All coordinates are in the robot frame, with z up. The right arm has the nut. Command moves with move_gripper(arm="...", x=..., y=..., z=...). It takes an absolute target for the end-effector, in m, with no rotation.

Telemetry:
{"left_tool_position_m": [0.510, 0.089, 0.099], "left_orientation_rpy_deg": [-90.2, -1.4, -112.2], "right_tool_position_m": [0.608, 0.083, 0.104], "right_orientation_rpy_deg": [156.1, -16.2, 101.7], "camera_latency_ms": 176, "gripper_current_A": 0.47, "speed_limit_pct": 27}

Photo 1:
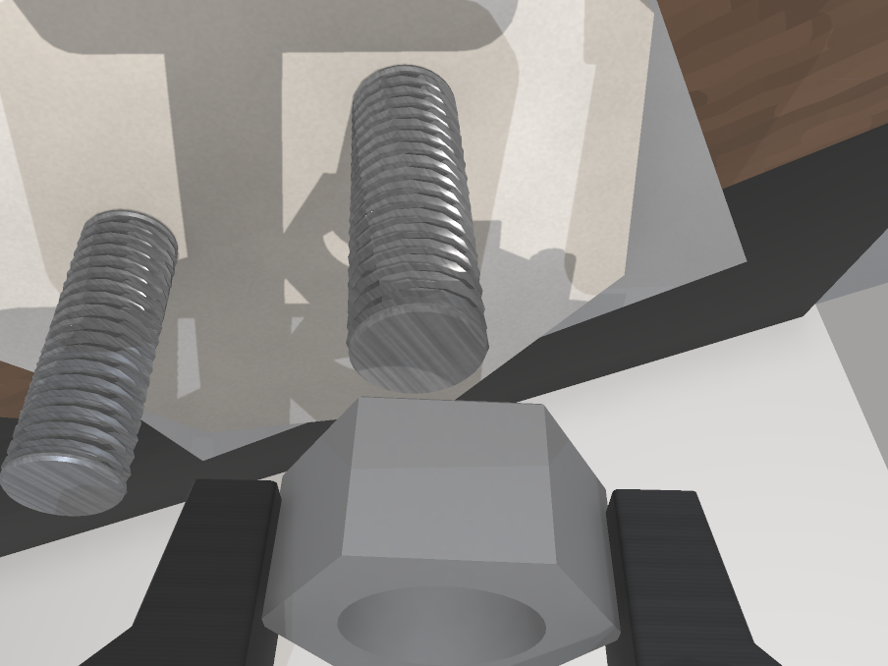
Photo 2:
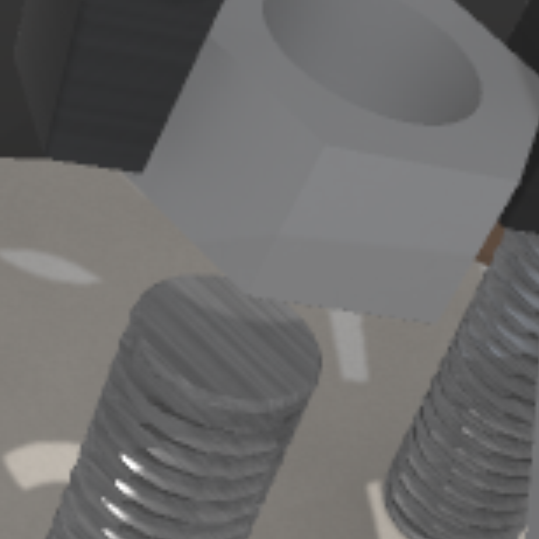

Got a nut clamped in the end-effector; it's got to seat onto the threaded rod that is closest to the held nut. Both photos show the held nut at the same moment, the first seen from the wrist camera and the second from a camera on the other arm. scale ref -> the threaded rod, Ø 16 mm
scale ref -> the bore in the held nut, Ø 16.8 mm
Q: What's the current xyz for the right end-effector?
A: [0.608, 0.083, 0.104]
